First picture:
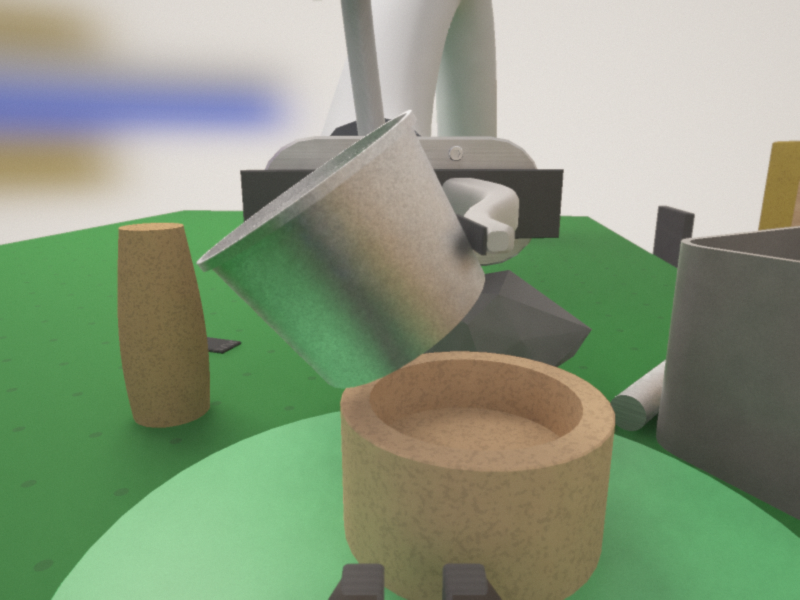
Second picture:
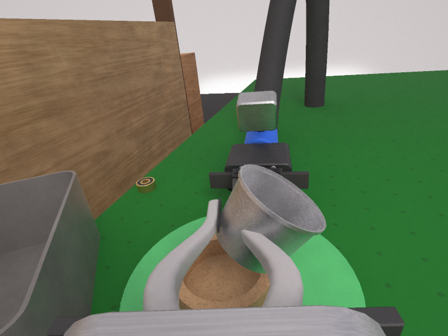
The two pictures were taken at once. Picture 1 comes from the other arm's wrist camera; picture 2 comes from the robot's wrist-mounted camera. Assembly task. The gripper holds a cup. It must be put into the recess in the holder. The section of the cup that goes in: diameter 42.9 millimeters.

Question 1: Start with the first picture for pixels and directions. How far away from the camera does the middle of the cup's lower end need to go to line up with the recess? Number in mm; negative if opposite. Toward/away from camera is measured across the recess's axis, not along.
3.0

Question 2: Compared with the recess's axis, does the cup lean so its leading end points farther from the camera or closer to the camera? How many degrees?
farther, 9.6 degrees

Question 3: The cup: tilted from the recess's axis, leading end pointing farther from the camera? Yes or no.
yes

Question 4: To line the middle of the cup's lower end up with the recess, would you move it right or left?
right

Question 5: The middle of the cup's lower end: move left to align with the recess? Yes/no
no

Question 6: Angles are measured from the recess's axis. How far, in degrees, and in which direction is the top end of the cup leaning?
32.9° to the left

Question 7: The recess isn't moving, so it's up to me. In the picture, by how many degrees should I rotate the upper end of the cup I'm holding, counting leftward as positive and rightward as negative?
-32.9°

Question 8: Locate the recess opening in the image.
[473, 396]

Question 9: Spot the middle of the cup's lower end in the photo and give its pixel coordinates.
[402, 321]

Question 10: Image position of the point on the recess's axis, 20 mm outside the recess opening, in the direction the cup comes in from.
[476, 316]

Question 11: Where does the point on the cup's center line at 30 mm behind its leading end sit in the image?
[323, 212]

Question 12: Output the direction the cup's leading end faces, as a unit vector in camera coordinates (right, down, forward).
[0.55, 0.77, 0.31]

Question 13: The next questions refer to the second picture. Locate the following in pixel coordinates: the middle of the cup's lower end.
[247, 241]

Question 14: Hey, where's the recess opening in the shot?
[221, 265]

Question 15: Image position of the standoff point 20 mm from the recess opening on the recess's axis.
[218, 241]

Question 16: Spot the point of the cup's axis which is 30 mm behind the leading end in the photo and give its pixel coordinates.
[276, 204]

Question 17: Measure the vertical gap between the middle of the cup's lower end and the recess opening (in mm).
19.2 mm

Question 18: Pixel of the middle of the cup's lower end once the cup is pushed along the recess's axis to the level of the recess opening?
[249, 265]

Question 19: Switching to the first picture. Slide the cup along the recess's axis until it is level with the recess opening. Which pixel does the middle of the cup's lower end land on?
[401, 399]

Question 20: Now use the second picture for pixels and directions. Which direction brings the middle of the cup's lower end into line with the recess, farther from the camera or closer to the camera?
farther

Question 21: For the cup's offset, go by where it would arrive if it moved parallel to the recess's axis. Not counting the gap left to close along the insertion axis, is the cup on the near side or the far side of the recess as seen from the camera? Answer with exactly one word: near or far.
near
